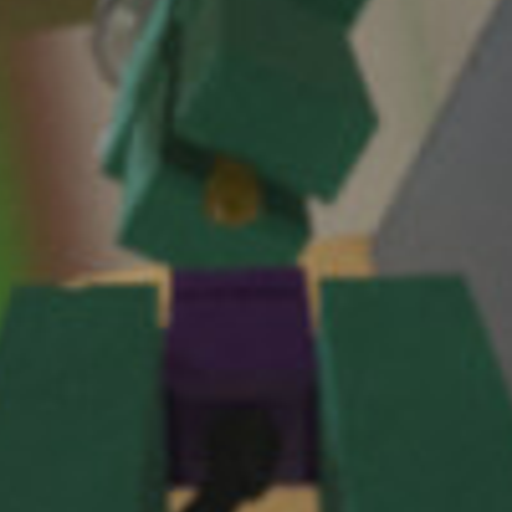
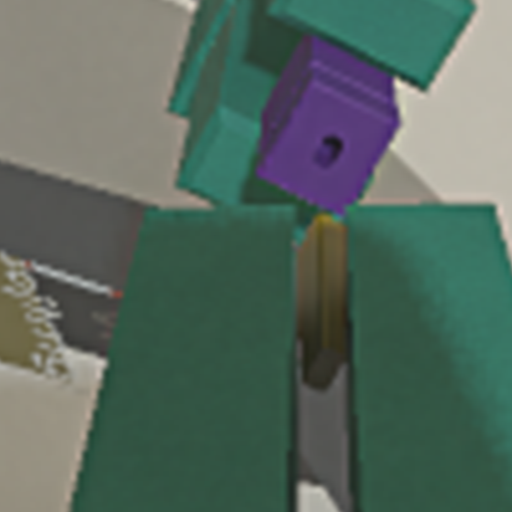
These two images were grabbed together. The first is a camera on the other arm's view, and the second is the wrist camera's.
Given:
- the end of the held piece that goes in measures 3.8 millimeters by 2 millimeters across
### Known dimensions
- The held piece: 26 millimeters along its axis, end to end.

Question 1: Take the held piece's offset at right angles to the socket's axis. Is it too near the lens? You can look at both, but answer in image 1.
Yes
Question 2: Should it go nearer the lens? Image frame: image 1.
No
